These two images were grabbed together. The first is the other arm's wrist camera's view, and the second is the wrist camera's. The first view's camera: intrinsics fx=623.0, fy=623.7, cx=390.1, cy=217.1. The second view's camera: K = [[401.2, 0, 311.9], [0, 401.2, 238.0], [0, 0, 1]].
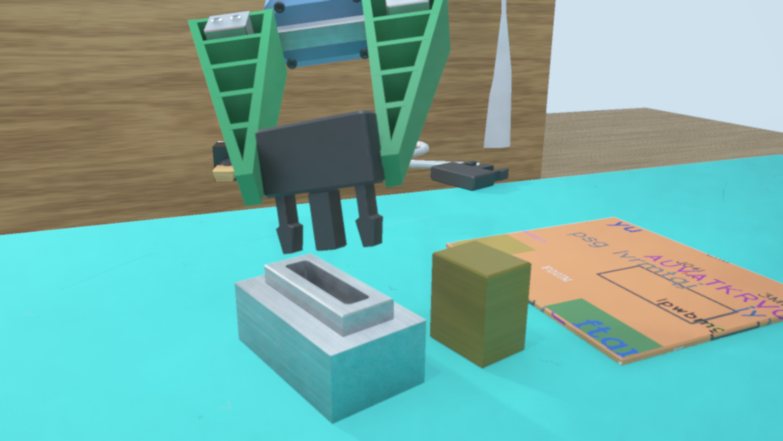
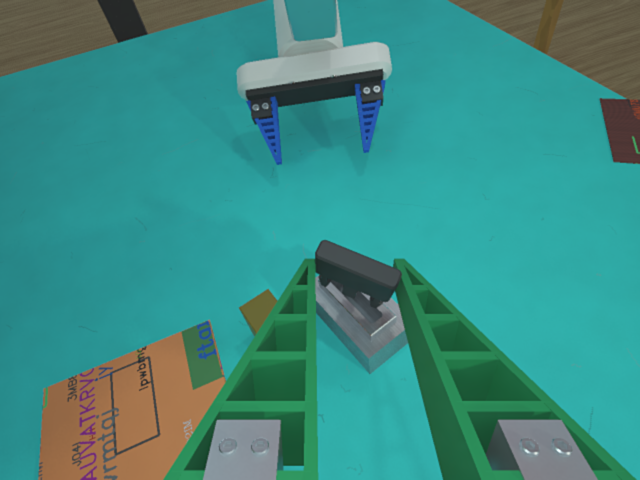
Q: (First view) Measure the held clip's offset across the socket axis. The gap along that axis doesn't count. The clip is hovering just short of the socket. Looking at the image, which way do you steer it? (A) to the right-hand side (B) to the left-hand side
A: B
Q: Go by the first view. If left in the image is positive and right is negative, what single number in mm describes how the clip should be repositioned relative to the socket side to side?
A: +2 mm
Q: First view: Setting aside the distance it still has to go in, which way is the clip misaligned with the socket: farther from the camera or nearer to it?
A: Farther
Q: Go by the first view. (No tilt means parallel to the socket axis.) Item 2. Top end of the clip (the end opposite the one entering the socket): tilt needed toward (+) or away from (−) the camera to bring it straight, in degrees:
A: 15°
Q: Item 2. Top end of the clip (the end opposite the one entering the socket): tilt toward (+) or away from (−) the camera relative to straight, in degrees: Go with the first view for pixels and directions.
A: -15°
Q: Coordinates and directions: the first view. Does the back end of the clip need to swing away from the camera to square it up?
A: No
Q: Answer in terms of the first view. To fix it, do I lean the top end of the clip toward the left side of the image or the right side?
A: Right side
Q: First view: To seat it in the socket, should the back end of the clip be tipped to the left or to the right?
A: right
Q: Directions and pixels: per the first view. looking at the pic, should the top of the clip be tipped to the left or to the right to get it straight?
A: right
